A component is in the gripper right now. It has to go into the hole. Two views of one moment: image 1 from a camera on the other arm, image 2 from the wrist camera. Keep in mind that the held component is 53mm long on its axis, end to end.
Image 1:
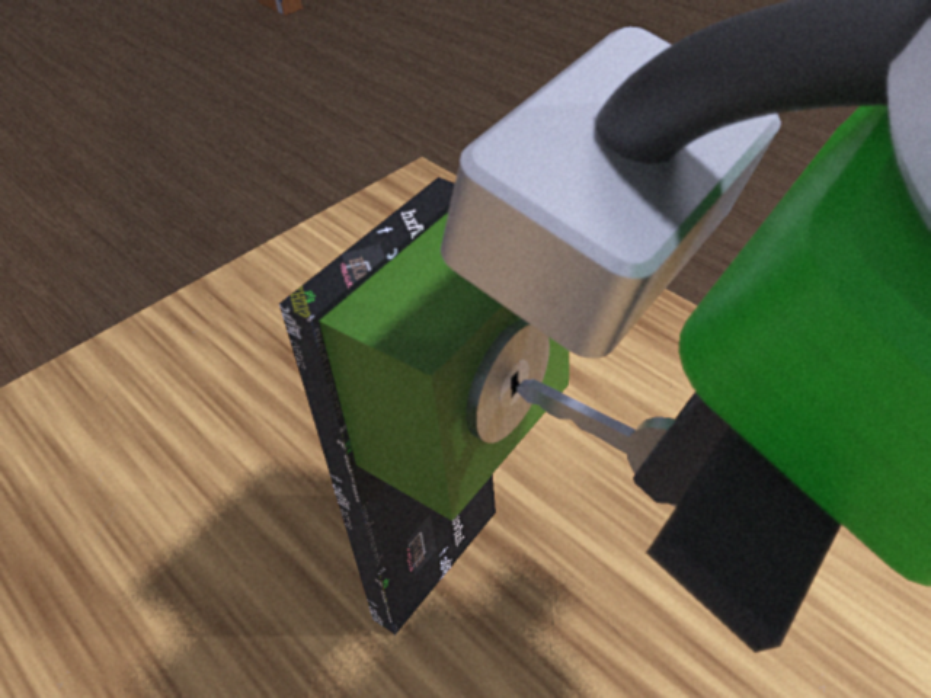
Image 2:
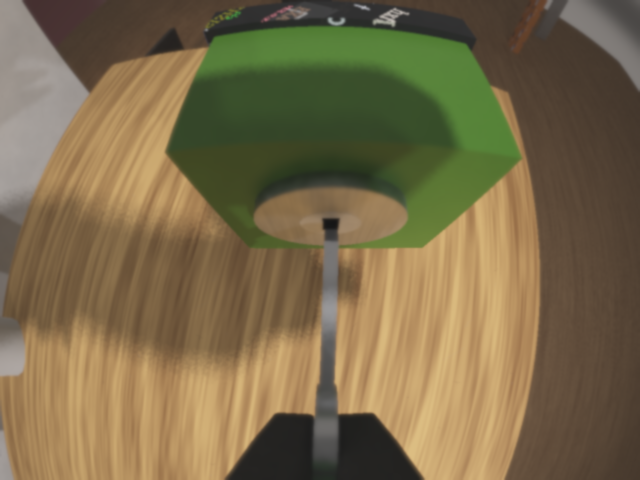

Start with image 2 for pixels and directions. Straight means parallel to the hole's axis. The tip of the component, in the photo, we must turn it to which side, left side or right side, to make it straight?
left
